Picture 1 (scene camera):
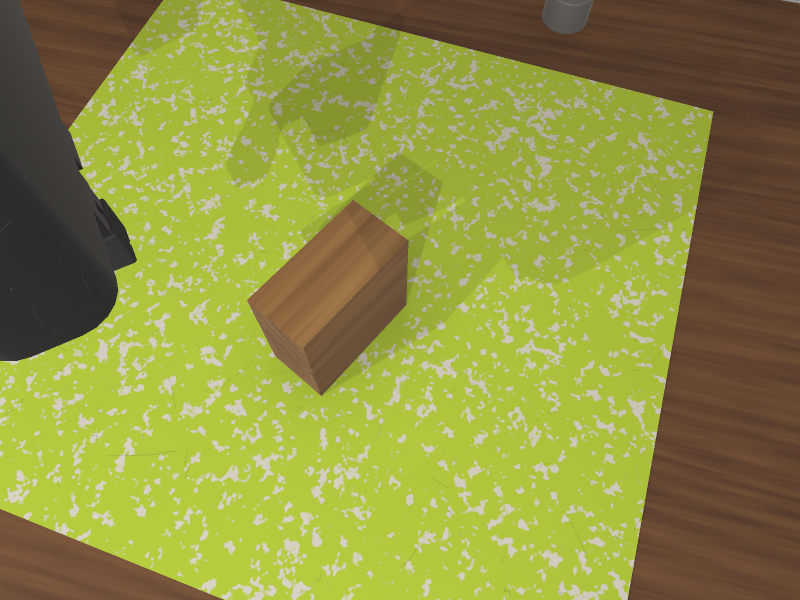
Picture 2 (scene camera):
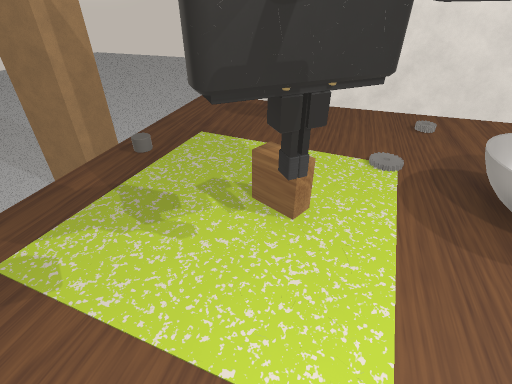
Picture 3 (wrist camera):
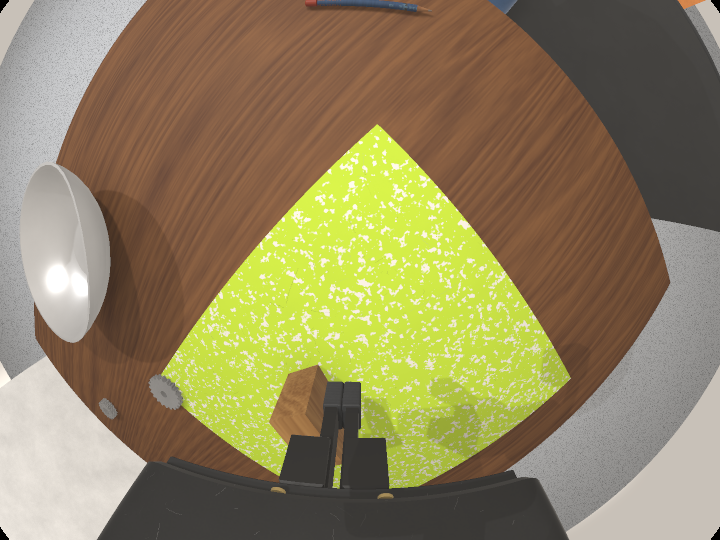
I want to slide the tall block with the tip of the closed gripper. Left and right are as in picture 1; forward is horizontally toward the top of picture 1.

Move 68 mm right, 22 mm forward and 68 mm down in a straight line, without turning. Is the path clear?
No
